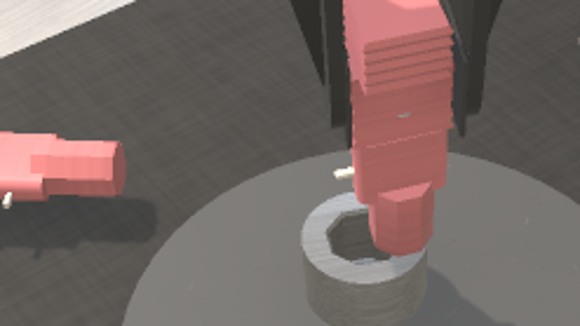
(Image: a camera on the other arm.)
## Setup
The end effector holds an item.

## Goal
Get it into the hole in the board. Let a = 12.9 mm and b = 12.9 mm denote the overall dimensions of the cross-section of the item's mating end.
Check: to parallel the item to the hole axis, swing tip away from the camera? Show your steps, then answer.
If it were straight, the item would be seen about 43° from end-on
It's seen about 38° from end-on
Its top leans 43 - 38 = 5° toward the camera, so its tip points away from the camera
Answer: no
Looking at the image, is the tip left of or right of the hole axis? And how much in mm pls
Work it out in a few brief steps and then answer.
Tip at (401, 233), hole at (364, 235)
Gap along the axis ≈ 1.4 mm
Pushed straight in, it lands at (401, 237)
Its miss has a component of 36.6 px right
Scale that way ≈ 4.57 px/mm
Offset = 36.6 / 4.57 = 8.0 mm
Answer: right, 8.0 mm
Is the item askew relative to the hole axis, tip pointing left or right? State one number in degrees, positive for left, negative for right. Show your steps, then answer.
Tip at (401, 233)
50 mm back along its center line: (398, 65)
If it were straight, that would be at (405, 49)
The difference has a component of 7.6 px left
At about 5.4 px/mm, that's 7.6 / 5.4 = 1.4 mm
Its top leans asin(1.4 / 50) = 2° that way, so its tip points right
Answer: -2
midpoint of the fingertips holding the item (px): (398, 107)
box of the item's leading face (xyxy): [372, 210, 430, 256]
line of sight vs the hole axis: 43 degrees
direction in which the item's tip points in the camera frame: [0.00, 0.59, 0.80]
